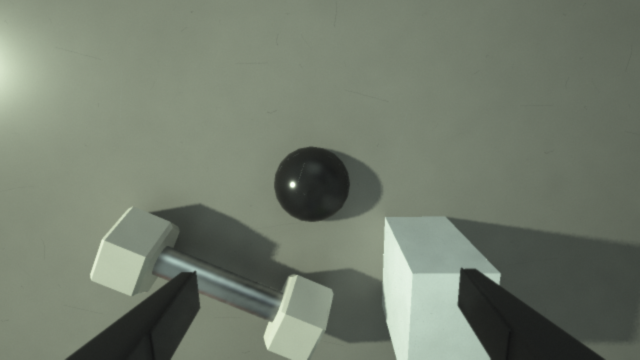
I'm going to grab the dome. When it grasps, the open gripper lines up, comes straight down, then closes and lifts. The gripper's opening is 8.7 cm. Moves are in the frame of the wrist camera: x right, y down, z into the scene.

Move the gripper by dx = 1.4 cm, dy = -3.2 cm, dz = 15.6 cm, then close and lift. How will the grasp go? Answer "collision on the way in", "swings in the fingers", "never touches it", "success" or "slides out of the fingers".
collision on the way in

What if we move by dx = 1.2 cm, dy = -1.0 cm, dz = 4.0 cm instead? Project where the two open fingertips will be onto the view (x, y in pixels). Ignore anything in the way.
(256, 239) and (451, 236)

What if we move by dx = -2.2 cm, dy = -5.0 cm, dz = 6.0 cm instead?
(196, 153) and (368, 150)
